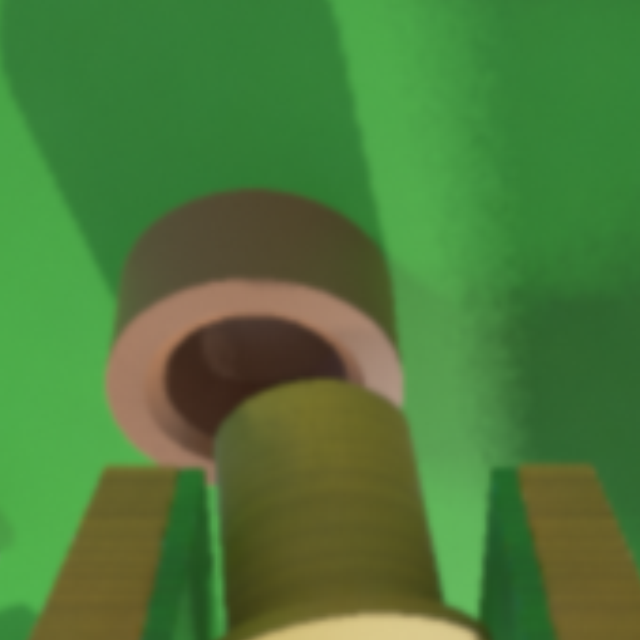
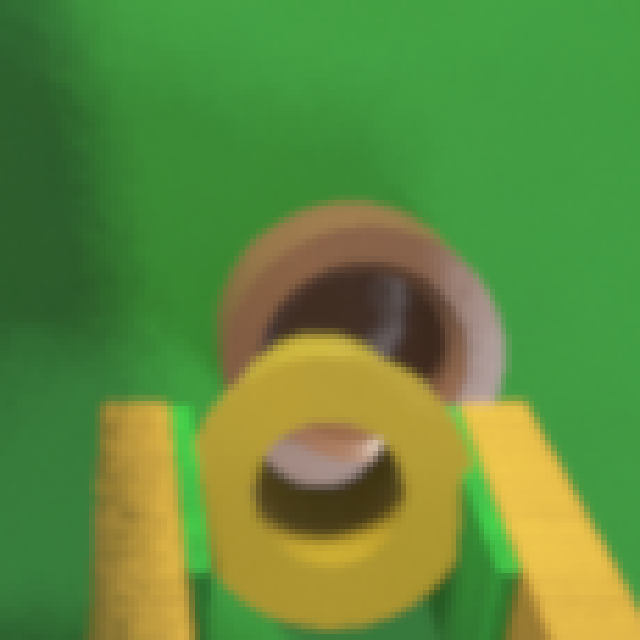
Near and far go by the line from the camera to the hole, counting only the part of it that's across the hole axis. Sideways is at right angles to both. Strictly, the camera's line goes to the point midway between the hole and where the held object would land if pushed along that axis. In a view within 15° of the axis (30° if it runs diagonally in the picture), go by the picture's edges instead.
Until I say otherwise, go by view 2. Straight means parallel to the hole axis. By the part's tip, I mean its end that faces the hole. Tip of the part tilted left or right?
Right
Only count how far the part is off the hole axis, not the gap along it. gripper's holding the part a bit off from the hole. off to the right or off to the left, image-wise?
to the left
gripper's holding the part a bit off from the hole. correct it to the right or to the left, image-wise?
to the right
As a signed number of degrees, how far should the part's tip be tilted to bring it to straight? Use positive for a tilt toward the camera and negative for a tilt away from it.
+5°
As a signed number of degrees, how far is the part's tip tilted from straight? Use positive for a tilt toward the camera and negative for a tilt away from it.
-5°
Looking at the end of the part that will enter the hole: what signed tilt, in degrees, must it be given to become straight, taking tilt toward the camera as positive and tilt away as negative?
5°
